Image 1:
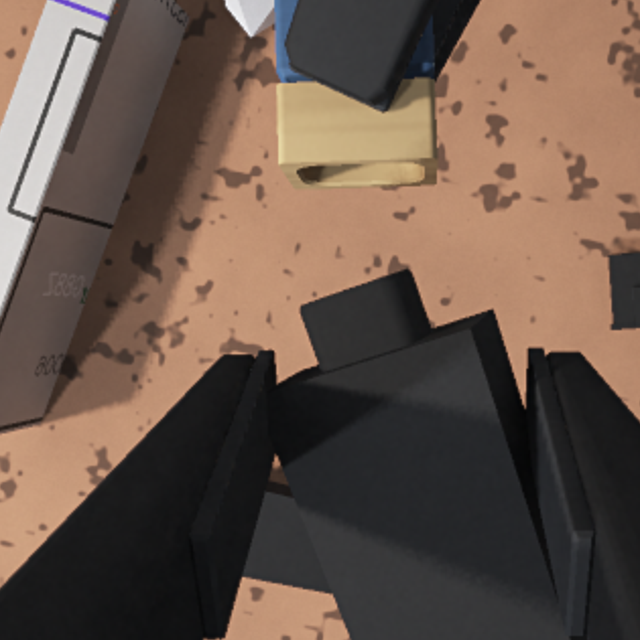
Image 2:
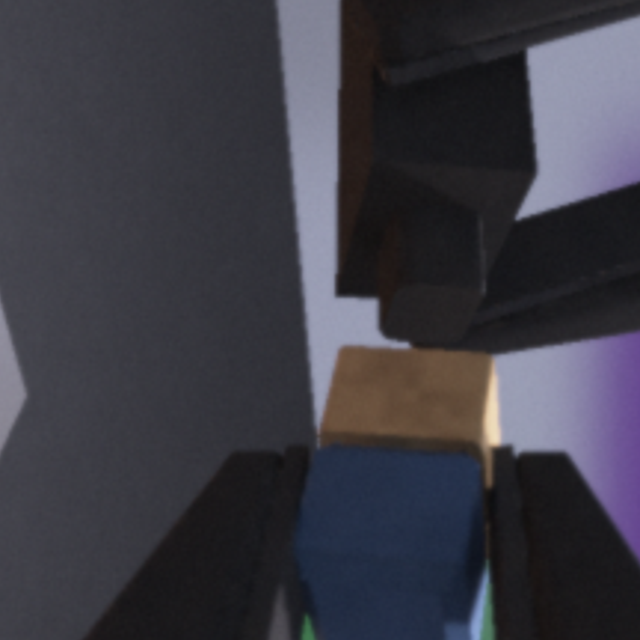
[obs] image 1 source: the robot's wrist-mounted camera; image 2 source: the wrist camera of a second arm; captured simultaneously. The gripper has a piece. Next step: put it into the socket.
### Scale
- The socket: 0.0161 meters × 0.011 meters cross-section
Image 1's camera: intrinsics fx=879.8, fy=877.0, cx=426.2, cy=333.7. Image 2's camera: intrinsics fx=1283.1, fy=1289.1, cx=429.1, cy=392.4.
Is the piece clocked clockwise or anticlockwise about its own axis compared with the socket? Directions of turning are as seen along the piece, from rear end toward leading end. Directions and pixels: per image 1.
Anticlockwise

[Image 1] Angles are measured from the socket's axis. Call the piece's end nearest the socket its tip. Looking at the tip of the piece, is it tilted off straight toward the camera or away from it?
Toward

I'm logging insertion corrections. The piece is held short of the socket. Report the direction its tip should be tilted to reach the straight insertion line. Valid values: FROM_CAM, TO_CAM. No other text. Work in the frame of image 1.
FROM_CAM

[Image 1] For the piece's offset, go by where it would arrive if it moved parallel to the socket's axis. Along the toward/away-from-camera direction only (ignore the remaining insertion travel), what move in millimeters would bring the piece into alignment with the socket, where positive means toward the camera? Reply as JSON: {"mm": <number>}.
{"mm": 1.6}

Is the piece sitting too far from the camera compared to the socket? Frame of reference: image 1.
Yes

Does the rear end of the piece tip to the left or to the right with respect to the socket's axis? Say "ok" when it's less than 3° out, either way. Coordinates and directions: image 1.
Right

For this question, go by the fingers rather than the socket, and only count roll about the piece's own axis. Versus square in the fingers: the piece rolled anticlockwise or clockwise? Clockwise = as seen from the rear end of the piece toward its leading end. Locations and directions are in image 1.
Anticlockwise

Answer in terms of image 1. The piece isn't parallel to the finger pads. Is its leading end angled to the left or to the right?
Left
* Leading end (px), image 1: (354, 286)
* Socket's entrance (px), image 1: (361, 175)
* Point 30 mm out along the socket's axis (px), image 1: (368, 395)
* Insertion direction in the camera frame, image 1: [-0.03, -1.00, 0.06]
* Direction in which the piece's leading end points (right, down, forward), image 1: [-0.33, -0.94, -0.09]
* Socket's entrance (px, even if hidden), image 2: (423, 415)
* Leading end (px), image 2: (430, 315)
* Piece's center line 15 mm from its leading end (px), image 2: (426, 197)
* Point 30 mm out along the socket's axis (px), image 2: (460, 212)
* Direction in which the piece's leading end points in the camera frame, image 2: [0.03, 0.93, -0.38]
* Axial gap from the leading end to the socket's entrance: 15.1 mm
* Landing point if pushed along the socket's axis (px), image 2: (410, 423)
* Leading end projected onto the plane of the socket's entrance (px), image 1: (351, 178)

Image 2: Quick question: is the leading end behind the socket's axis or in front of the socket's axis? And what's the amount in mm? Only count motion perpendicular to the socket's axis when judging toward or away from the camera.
1.9 mm behind
